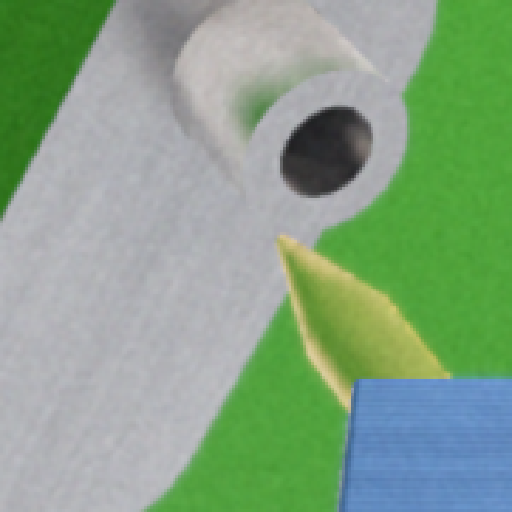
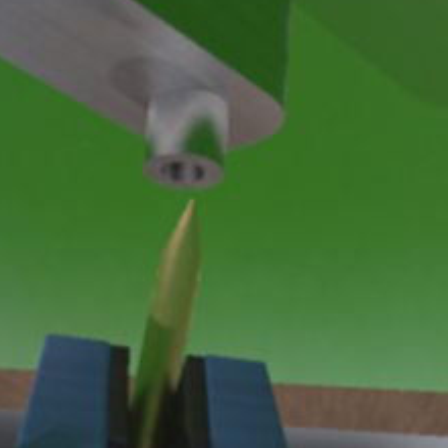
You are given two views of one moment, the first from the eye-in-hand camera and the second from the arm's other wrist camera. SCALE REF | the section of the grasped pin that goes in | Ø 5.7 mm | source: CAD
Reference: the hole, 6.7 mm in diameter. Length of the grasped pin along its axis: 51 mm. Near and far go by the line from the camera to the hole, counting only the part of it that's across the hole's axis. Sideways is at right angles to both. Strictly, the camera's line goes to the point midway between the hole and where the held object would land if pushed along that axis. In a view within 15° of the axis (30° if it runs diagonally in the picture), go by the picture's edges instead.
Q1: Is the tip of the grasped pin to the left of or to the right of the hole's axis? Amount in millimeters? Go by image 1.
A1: Left, 6 mm
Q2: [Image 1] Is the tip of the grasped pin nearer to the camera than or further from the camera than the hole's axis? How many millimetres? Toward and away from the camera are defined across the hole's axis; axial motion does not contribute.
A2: Nearer, 4 mm
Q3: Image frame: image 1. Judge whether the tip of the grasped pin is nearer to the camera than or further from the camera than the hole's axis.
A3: Nearer
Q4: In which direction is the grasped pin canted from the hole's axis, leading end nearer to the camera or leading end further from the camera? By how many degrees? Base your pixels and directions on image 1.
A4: Nearer, 5°
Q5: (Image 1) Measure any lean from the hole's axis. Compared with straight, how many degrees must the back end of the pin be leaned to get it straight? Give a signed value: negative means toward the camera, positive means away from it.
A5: -5°
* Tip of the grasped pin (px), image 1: (281, 239)
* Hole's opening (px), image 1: (326, 152)
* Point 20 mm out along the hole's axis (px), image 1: (490, 325)
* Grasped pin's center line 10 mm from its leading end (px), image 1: (362, 345)
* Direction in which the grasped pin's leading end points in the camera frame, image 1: [-0.53, -0.64, 0.56]
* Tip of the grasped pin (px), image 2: (193, 200)
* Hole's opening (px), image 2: (183, 172)
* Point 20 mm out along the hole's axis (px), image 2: (171, 302)
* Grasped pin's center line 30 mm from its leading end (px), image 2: (150, 412)
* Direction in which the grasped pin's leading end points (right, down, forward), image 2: [0.20, -0.94, 0.29]
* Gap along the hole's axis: 7 mm
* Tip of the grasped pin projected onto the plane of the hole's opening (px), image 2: (198, 151)
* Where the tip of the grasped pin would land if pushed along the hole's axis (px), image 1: (226, 177)
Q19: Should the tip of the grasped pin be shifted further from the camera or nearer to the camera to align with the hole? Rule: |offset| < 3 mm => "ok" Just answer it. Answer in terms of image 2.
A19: Further
